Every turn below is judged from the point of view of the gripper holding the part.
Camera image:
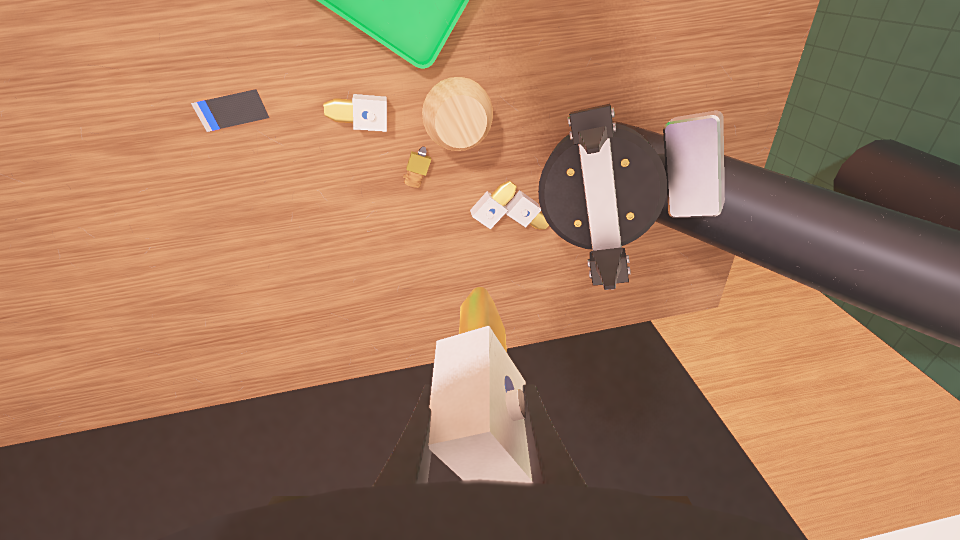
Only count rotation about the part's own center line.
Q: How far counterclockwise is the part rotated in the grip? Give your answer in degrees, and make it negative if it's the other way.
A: 24

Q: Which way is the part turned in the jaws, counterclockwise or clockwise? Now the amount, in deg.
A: Counterclockwise, 24 degrees
